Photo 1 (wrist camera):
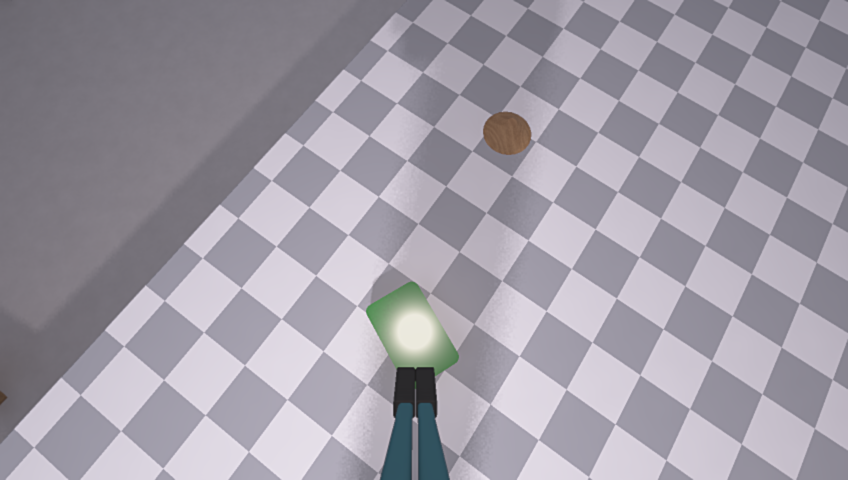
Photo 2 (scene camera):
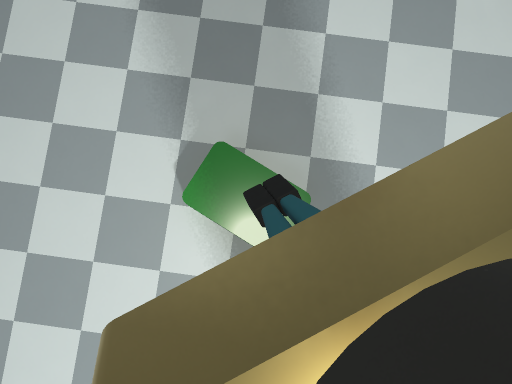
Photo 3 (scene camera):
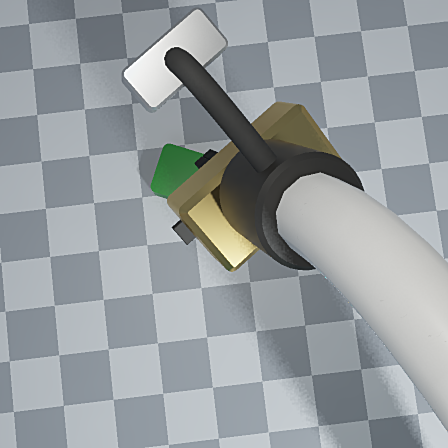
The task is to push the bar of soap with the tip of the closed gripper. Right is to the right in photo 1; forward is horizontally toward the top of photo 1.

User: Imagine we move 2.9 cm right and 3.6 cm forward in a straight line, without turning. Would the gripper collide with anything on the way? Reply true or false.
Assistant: false
